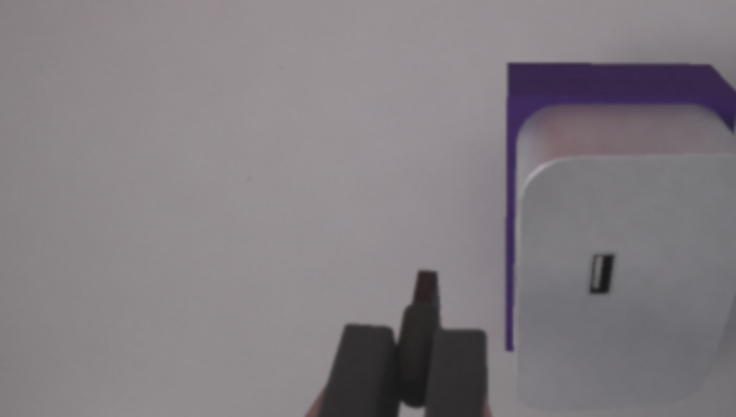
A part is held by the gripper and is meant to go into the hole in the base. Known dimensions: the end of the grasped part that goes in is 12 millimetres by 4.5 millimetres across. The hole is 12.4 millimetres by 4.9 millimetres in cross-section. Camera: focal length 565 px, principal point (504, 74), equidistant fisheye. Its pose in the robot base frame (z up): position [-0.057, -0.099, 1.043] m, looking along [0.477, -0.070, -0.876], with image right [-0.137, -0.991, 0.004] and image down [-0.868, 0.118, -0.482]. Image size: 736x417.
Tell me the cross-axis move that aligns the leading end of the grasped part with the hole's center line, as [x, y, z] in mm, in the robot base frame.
[-4.5, -39.8, 1.3]
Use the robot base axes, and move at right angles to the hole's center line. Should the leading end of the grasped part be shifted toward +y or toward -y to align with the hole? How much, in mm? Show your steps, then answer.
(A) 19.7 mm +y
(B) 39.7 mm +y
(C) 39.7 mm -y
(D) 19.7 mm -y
Move to the right ≈ 40.1 mm, along [-0.12, -0.99, 0.03]
Move away from the viewer ≈ -0.2 mm, along [-0.65, 0.05, -0.75]
y: 40.1 × -0.99 + -0.2 × 0.05 = -39.7 mm
So: C
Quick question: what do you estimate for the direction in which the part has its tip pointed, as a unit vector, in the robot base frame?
[0.75, -0.11, -0.66]
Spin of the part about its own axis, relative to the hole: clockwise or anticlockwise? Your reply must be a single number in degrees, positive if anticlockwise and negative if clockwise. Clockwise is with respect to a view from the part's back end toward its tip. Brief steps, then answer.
Across its tip, its midline runs from (419, 288) to (439, 289)
Matched to the hole, that would run from (419, 288) to (439, 289)
So it's rolled about 0°
So: 0
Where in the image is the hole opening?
(601, 274)
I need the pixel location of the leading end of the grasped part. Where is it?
(429, 289)
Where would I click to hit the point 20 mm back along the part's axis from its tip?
(419, 352)
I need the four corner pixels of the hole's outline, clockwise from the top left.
(593, 254), (614, 253), (609, 293), (589, 294)
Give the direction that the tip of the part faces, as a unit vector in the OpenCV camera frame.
[0.00, -0.35, 0.94]
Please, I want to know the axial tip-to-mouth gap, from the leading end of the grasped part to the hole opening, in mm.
3.2
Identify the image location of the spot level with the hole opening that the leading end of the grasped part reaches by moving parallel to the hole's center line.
(431, 280)
